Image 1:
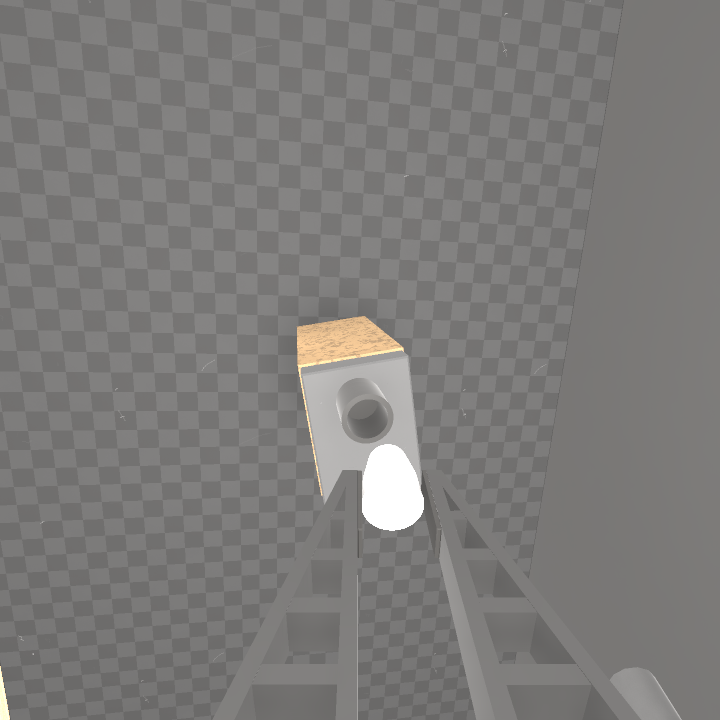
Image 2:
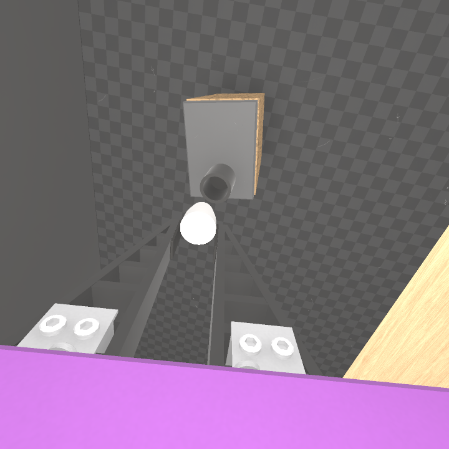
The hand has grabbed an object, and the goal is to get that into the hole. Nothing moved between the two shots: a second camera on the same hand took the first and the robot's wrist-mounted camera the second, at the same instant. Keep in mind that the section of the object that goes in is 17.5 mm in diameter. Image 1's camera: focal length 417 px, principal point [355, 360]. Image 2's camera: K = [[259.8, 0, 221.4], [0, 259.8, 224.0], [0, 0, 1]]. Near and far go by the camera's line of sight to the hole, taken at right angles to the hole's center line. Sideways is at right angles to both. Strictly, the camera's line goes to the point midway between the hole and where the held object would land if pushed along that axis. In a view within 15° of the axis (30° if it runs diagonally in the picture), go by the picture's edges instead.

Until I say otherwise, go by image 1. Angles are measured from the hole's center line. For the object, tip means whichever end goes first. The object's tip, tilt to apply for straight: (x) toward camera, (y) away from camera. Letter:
y
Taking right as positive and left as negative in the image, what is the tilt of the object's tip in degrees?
10°
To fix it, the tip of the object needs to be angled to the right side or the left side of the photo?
It needs to be angled to the left side.
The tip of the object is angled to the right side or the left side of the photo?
It is angled to the right side.
